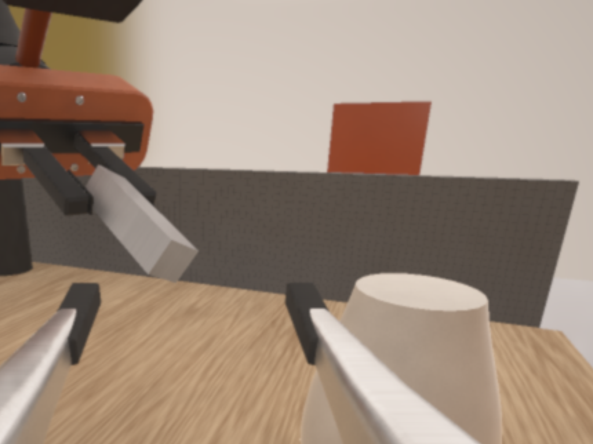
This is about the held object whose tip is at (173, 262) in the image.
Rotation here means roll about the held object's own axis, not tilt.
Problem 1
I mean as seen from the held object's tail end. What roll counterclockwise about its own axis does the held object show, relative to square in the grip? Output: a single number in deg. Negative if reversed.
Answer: 26.7

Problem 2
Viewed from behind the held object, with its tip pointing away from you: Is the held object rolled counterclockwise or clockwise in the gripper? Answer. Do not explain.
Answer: counterclockwise

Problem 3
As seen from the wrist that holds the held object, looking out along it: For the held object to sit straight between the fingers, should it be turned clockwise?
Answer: yes
